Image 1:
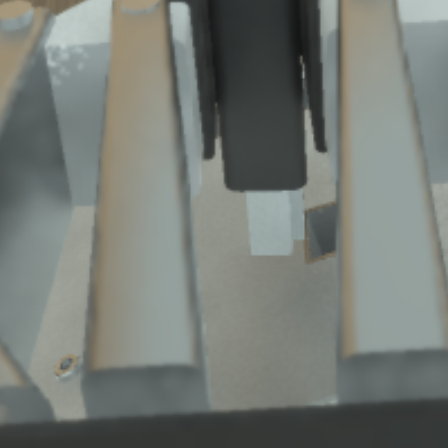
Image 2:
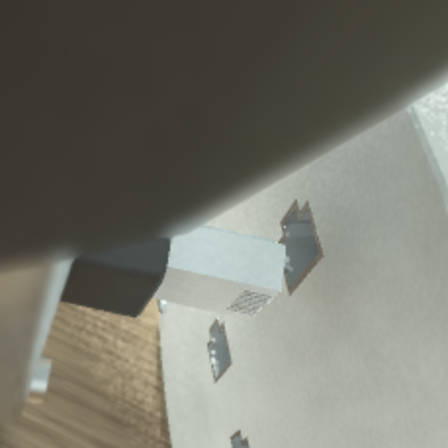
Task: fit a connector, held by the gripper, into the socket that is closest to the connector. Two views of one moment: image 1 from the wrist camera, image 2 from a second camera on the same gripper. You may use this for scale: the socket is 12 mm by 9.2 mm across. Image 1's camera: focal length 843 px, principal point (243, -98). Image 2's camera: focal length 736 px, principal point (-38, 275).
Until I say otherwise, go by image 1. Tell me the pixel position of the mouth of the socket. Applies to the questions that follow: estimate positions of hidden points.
(327, 229)
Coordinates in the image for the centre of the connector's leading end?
(271, 230)
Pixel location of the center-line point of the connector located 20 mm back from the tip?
(264, 131)
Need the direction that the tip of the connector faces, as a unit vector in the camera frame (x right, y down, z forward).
[0.07, 0.93, 0.36]
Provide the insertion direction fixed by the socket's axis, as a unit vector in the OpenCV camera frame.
[0.34, 0.90, 0.28]
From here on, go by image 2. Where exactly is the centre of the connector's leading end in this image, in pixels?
(267, 284)
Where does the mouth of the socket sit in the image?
(298, 250)
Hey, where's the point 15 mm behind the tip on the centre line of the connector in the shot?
(157, 260)
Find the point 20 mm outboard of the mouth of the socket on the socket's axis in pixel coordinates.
(160, 259)
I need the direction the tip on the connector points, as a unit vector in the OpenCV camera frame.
[0.97, 0.22, -0.10]
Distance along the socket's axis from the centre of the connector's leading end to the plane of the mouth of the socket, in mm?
8 mm
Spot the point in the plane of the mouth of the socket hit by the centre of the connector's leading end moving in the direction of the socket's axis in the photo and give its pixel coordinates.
(327, 280)
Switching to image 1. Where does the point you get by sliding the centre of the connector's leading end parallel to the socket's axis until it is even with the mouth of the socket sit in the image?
(287, 266)
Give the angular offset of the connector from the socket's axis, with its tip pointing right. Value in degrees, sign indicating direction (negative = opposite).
-15
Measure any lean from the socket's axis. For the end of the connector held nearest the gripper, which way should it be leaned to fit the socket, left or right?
left
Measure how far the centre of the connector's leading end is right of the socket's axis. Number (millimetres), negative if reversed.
-9
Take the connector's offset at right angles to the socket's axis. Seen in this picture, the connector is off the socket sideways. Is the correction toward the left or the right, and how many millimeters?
Toward the right, 9 mm
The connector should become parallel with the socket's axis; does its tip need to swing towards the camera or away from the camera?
towards
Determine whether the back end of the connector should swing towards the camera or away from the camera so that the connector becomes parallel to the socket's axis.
away
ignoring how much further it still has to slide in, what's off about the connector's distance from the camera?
it's too close
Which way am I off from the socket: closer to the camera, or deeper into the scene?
Closer to the camera.
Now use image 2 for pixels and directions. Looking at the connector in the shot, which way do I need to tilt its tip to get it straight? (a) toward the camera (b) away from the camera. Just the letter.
b
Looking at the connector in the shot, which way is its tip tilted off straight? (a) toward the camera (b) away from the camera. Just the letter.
a
